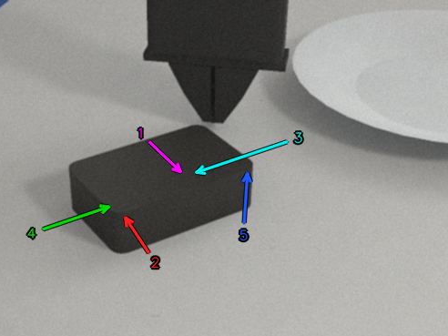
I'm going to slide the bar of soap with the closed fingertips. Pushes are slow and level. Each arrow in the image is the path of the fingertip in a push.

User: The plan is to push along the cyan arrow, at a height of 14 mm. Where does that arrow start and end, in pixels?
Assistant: From (286, 141) to (196, 172)

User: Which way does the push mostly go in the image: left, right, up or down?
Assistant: left

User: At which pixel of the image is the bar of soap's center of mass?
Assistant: (161, 185)

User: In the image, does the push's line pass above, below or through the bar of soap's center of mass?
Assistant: Through it

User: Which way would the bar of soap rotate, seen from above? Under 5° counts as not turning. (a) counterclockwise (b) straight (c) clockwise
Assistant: b
